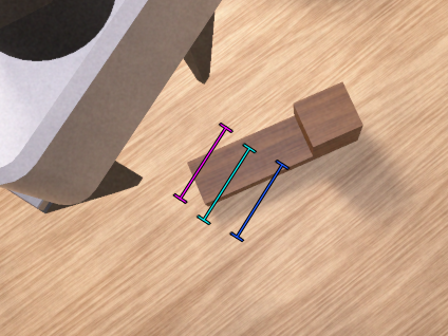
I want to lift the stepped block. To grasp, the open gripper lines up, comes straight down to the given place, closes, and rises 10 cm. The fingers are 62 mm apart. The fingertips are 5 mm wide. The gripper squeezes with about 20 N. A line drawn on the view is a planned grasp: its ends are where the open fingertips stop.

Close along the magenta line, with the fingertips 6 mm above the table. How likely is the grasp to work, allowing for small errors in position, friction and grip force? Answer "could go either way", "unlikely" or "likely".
unlikely
